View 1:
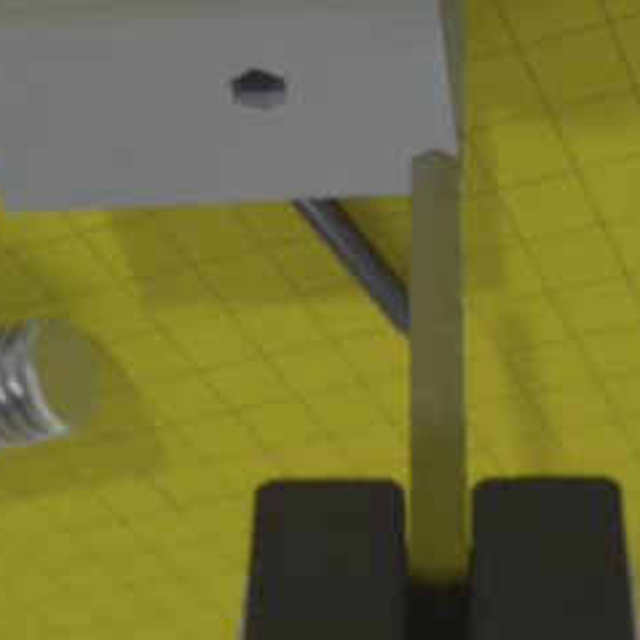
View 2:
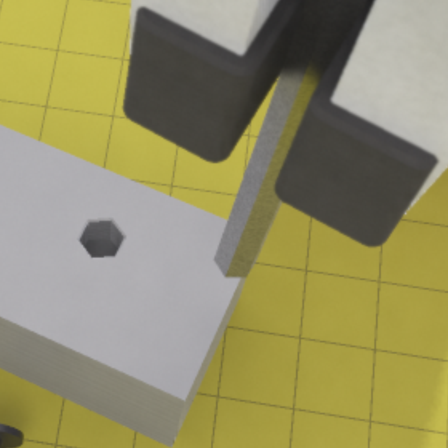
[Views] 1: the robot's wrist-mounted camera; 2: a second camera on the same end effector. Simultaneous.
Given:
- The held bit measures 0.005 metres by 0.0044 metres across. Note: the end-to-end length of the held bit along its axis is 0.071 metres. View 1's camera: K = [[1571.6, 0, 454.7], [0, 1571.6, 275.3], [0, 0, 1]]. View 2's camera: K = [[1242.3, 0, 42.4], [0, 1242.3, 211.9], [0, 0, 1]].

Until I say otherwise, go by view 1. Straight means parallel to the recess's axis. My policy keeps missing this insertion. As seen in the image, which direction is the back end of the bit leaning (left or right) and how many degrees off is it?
Right, 2 degrees
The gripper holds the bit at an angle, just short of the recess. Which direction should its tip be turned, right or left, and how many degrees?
Right, 2 degrees
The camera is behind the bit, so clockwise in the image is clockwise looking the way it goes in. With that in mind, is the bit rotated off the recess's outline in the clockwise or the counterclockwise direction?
It's rotated off in the clockwise direction.
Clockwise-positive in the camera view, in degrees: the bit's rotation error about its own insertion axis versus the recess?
5°
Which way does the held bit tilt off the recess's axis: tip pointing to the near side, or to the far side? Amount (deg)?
0°
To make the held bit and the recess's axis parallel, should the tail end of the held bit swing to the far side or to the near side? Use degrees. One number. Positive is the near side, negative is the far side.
0
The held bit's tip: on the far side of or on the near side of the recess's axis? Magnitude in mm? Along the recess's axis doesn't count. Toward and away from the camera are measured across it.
near side, 3.2 mm
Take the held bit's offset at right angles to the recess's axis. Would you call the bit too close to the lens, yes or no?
Yes
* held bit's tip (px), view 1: (435, 165)
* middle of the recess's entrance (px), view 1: (259, 92)
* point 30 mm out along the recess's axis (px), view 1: (223, 343)
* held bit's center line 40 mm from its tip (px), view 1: (438, 555)
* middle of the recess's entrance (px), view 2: (101, 238)
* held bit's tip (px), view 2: (234, 261)
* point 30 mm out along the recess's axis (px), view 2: (108, 121)
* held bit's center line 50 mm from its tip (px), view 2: (328, 25)
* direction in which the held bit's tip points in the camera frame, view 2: [-0.01, 0.42, 0.91]
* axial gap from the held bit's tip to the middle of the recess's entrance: 10.4 mm
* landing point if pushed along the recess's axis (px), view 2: (224, 294)
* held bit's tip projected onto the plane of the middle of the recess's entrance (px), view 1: (438, 85)
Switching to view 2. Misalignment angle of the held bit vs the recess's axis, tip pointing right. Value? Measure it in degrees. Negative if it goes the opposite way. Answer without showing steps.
-2
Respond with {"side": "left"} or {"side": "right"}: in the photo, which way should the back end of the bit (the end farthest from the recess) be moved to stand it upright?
{"side": "left"}
